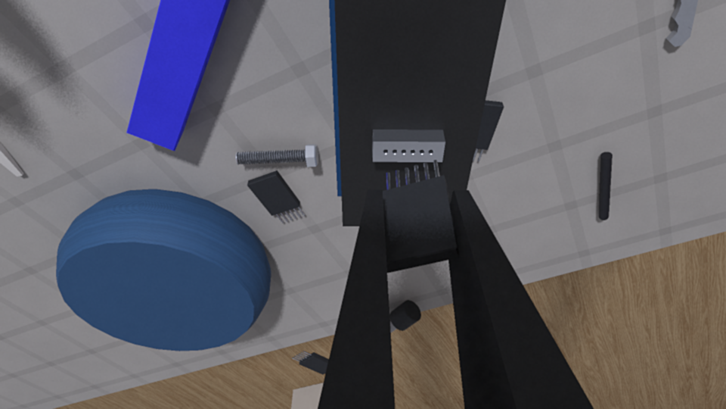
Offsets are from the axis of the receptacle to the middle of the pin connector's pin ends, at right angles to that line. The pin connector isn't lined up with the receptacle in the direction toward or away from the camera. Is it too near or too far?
Too near
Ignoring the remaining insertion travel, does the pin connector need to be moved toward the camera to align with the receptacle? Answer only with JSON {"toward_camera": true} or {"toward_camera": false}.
{"toward_camera": false}
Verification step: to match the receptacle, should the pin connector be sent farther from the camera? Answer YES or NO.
YES
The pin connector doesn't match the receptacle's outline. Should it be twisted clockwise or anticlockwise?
clockwise
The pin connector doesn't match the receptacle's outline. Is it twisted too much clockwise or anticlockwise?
anticlockwise
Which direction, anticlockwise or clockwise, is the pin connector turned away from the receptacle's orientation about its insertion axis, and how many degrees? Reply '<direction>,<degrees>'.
anticlockwise,20.0
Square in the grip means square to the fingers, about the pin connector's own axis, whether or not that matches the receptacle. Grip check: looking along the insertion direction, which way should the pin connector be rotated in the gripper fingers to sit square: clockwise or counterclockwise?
Clockwise
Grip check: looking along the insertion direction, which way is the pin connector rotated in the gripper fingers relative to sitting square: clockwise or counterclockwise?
Counterclockwise
